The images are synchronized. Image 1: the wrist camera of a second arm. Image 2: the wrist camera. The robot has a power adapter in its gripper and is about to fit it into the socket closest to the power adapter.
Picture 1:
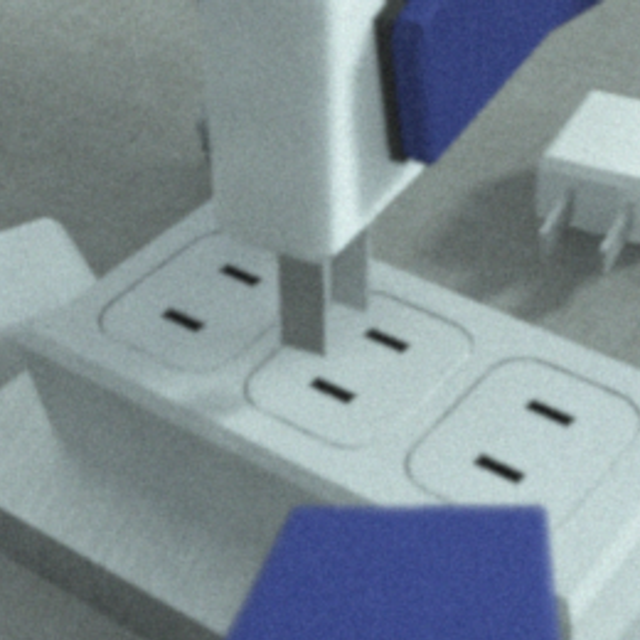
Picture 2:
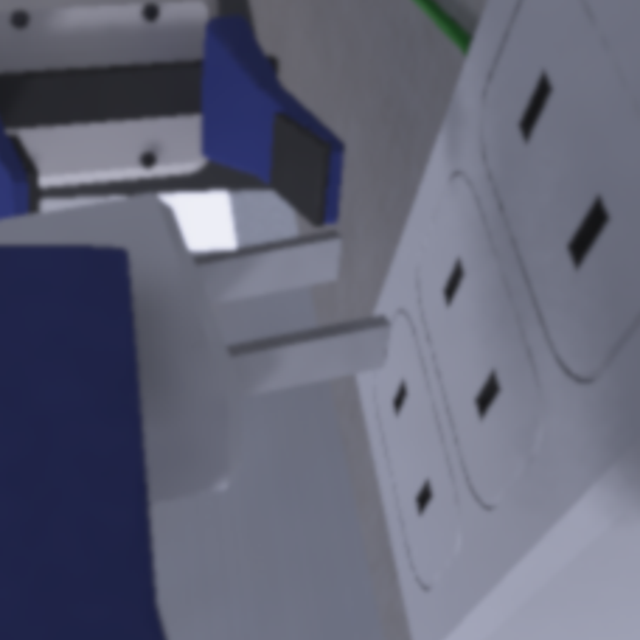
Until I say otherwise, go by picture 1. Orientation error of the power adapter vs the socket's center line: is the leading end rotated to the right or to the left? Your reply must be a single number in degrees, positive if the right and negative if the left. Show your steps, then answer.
Leading end at (327, 327)
30 mm back along its center line: (324, 102)
If it were straight, that would be at (296, 118)
The difference has a component of 29.9 px to the right
At about 8.76 px/mm, that's 29.9 / 8.76 = 3.4 mm
Its rear end leans asin(3.4 / 30) = 7° that way, so its leading end points to the left
Final answer: -7
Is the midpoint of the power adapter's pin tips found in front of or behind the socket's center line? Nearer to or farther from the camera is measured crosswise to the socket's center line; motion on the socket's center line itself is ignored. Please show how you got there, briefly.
Picture 1: leading end at (327, 327), socket at (360, 364)
Picture 2: leading end at (362, 295), socket at (469, 336)
Let g be the gap along the axis, d the offset away from picture 1's camera, and s the offset to the right in picture 1
s ≈ -3.8 mm
In picture 1 it looks 5.3 mm out along the axis: 0.76 g + 0.65 d + 0.01 s = 5.3
In picture 2 it looks 10.1 mm out along the axis: 0.94 g - 0.31 d + 0.11 s = 10.1
Solving: g = 10.0 mm, d = -3.5 mm
Final answer: in front
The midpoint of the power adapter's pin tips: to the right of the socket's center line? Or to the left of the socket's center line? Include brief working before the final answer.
Leading end at (327, 327), socket at (360, 364)
Gap along the axis ≈ 10.0 mm
Pushed straight in, it lands at (335, 384)
Its miss has a component of 26.8 px to the left
Scale that way ≈ 7.13 px/mm
Offset = 26.8 / 7.13 = 3.8 mm
Final answer: left
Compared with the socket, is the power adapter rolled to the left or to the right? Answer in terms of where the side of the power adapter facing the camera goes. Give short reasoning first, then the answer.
Across its leading end, its midline runs from (306, 321) to (349, 333)
Matched to the socket, that would run from (308, 319) to (346, 336)
So it's rolled about 13° to the right
Final answer: right
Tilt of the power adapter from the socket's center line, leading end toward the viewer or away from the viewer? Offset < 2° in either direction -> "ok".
toward
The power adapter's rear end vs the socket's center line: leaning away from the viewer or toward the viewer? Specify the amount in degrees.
7° away
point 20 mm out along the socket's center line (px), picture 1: (345, 245)
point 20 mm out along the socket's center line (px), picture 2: (272, 344)
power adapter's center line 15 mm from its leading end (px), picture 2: (223, 322)
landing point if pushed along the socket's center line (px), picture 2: (457, 291)
